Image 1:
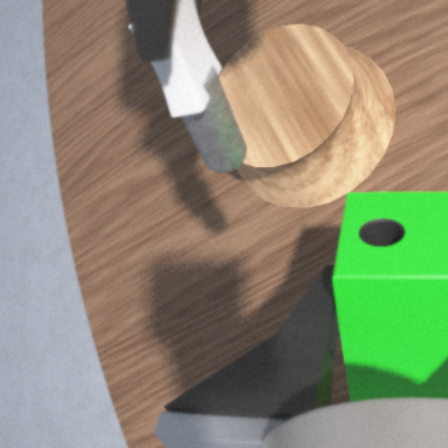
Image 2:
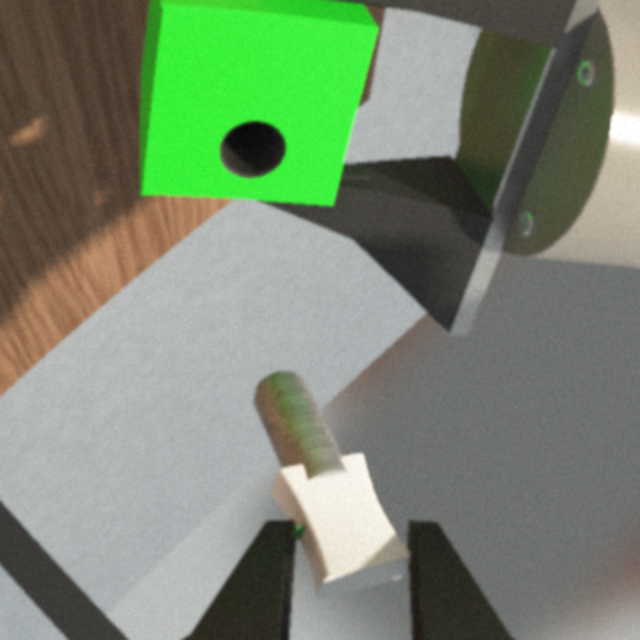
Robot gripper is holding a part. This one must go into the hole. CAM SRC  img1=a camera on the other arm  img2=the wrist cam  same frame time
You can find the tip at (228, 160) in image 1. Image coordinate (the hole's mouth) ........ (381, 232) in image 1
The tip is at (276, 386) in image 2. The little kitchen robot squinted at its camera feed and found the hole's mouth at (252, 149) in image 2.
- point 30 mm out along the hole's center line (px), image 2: (273, 245)
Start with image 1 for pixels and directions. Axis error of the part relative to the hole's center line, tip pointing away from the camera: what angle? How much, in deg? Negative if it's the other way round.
12
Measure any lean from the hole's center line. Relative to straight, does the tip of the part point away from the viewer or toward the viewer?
away
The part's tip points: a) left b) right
b
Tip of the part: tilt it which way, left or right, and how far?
8° to the left
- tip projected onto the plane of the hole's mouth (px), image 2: (260, 298)
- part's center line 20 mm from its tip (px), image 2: (318, 476)
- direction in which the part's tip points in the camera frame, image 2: [-0.39, -0.82, 0.42]
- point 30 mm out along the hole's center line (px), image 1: (377, 122)
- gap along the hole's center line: 25.4 mm
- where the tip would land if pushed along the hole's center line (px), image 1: (249, 249)
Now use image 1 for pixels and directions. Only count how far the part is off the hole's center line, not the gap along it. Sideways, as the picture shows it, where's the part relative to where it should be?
Too far left
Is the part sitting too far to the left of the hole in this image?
Yes
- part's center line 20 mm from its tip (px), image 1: (196, 88)
